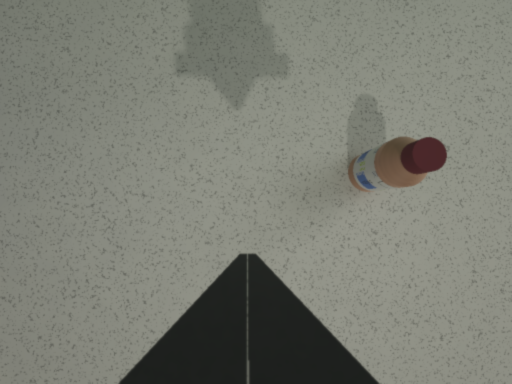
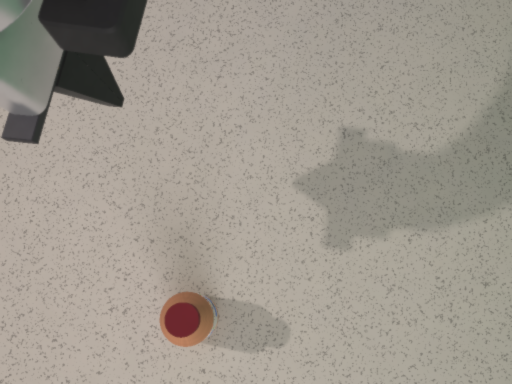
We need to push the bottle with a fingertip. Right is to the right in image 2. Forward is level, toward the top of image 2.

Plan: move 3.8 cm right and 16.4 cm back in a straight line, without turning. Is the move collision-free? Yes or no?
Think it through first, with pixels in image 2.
Path of the gripper's tip: [117, 103] to [159, 339]
Height above the table: 18.5 cm to 18.5 cm
Nothing is in the way.
Answer: Yes
